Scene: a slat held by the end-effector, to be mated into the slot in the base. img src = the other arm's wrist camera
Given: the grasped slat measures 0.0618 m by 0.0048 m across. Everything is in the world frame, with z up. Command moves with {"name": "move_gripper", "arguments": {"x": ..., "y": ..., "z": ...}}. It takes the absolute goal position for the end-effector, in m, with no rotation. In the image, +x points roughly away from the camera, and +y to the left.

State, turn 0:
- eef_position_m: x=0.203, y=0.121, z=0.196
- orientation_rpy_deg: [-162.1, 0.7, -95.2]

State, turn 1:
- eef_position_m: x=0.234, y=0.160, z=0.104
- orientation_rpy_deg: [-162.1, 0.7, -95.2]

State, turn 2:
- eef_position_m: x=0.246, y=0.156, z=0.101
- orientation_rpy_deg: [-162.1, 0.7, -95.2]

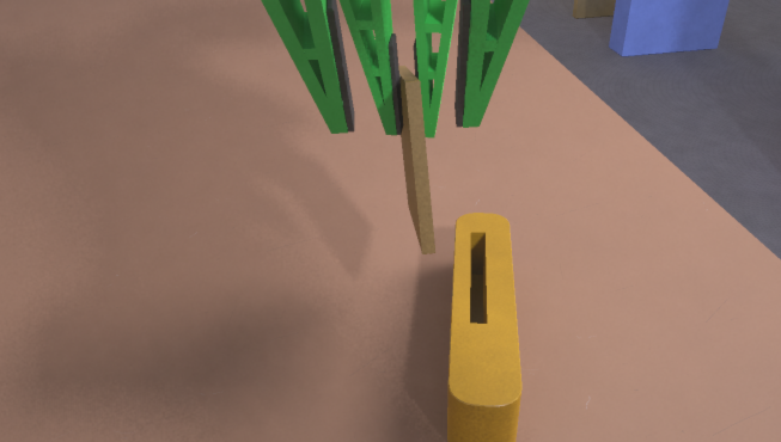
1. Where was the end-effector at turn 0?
x=0.203, y=0.121, z=0.196

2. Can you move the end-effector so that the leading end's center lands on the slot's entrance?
{"name": "move_gripper", "arguments": {"x": 0.246, "y": 0.132, "z": 0.079}}

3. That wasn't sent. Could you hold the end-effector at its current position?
{"name": "move_gripper", "arguments": {"x": 0.246, "y": 0.156, "z": 0.101}}

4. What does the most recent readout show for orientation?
[-162.1, 0.7, -95.2]
